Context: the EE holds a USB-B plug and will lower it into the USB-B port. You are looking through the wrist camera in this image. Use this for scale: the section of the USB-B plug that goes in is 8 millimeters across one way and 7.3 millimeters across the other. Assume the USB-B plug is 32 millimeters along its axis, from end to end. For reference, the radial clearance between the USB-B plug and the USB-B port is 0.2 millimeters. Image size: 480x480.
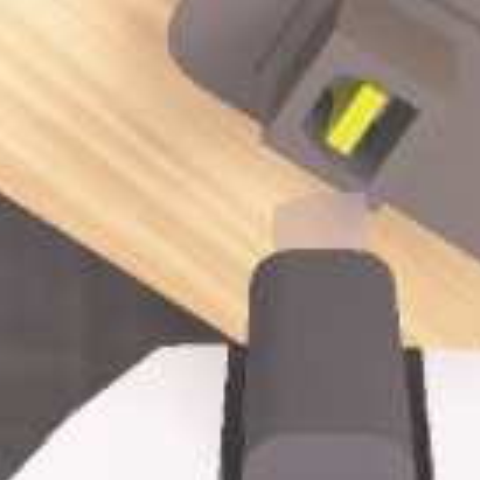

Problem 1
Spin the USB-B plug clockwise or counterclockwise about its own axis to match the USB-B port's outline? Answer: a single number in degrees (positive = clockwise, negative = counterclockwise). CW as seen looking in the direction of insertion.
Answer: 32

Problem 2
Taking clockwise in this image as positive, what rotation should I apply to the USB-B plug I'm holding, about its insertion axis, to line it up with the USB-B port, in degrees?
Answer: +32°

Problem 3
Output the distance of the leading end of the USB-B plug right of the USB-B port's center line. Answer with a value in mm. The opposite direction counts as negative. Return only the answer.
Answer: -1.1

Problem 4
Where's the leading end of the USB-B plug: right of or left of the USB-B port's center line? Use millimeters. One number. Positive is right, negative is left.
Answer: -1.1

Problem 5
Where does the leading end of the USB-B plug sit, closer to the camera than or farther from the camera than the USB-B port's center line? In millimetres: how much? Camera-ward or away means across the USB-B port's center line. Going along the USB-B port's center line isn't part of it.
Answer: 6.2 mm farther

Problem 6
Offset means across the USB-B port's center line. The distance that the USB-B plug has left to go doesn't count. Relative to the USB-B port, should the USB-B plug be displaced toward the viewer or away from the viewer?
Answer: Toward the viewer

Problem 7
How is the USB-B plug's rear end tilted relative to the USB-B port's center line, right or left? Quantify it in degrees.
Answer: 7° right

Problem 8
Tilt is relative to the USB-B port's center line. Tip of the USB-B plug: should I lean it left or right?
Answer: Right.

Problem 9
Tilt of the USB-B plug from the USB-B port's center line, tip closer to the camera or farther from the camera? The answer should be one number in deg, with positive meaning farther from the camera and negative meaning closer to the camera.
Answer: -1
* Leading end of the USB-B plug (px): (319, 235)
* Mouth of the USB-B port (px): (355, 124)
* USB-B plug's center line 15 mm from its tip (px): (323, 354)
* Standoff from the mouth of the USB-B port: 8.3 mm
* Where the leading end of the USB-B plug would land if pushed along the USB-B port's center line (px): (329, 185)
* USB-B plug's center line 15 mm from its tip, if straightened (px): (297, 345)
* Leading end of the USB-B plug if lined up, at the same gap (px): (346, 170)
